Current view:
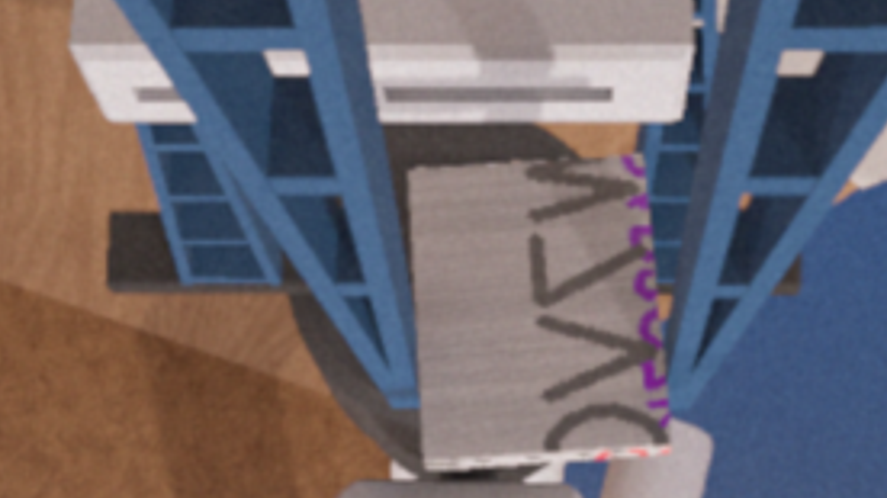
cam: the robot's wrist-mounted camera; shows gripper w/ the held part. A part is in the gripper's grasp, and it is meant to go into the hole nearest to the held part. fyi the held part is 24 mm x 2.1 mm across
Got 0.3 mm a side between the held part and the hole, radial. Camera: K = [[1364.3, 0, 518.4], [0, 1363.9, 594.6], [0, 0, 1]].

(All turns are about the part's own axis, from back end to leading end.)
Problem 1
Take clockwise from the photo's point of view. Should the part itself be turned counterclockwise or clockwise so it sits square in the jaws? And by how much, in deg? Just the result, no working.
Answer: 0 deg
